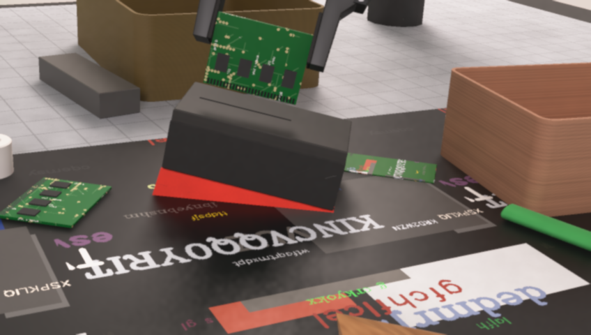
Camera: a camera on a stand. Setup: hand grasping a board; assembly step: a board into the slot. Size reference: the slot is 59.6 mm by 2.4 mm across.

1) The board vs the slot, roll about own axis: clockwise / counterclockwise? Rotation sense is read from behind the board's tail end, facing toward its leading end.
Counterclockwise
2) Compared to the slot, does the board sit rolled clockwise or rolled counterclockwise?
Counterclockwise
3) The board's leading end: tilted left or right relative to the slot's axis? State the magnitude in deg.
Left, 1°
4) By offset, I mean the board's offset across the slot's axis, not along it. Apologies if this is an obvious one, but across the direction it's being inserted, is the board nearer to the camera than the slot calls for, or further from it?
nearer
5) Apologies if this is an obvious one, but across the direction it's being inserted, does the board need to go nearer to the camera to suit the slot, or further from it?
further
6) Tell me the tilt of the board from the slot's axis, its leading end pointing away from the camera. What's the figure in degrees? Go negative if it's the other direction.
0
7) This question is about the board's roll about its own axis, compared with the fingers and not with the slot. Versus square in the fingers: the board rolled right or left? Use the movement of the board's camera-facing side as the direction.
Right
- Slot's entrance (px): (245, 109)
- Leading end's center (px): (249, 93)
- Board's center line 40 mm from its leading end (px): (264, 31)
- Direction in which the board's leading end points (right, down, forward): [-0.24, 0.89, 0.38]
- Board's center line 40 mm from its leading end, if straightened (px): (263, 31)
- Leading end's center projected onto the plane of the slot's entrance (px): (245, 112)
